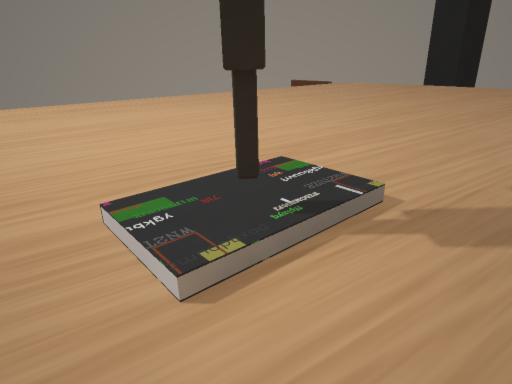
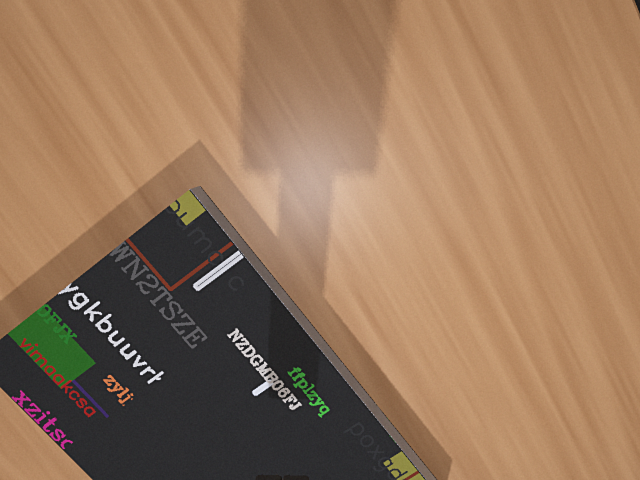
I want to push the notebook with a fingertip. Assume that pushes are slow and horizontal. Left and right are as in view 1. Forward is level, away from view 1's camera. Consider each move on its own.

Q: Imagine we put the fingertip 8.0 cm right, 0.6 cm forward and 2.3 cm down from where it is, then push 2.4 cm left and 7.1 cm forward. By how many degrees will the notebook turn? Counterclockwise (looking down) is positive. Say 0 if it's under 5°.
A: 31

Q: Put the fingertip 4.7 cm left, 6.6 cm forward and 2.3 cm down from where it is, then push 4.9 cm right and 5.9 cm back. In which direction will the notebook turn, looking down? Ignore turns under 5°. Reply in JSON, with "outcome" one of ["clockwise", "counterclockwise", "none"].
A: {"outcome": "counterclockwise"}

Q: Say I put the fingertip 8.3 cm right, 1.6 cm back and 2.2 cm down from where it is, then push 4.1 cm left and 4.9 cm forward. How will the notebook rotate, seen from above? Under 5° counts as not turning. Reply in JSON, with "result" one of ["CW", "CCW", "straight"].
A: {"result": "CCW"}

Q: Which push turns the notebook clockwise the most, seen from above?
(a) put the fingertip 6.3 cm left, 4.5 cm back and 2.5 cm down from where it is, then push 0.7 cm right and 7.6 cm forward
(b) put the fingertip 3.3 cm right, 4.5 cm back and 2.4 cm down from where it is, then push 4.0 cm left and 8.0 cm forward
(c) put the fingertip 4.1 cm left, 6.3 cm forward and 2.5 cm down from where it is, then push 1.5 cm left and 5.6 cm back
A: (a)

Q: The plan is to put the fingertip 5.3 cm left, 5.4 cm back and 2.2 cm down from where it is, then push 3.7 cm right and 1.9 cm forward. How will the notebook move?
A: It slides, and turns counterclockwise by about 10° (seen from above).

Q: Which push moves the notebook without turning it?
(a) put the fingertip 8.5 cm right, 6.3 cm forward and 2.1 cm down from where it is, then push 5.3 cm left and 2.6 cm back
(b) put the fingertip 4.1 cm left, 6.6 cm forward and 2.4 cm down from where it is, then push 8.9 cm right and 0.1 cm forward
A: (a)

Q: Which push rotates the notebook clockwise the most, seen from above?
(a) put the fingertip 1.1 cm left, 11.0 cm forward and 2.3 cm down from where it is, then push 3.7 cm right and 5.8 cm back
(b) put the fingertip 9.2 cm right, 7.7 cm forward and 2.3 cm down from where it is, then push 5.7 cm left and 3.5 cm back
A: (a)

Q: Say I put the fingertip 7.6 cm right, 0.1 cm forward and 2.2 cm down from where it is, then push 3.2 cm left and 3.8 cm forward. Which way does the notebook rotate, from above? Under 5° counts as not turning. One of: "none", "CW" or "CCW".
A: CCW

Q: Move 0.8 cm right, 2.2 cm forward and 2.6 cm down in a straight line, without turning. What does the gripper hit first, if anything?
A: The notebook

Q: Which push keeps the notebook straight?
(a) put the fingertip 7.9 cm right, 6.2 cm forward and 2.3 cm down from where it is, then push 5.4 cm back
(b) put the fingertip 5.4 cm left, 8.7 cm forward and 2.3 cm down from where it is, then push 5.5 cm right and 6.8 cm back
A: (b)

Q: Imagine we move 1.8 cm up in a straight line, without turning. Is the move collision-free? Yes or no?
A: Yes

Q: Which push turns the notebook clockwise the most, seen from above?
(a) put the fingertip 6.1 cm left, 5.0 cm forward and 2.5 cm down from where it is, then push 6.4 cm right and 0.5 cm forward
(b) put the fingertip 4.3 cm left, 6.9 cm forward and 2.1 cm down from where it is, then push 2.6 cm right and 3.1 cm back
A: (a)
